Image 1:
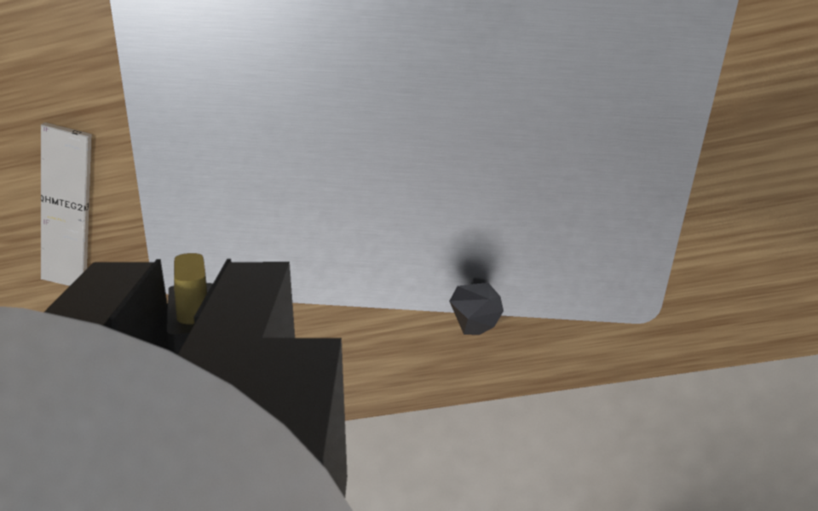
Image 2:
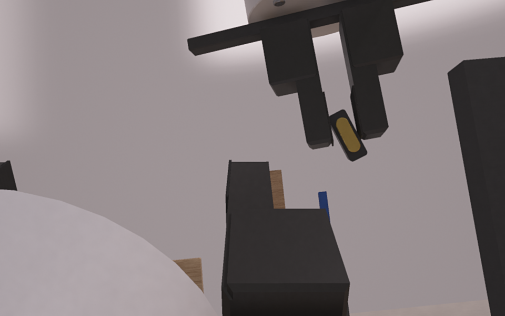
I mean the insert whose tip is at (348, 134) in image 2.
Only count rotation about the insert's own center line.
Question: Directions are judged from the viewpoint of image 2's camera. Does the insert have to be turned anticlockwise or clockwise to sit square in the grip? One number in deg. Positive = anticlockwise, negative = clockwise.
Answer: -17
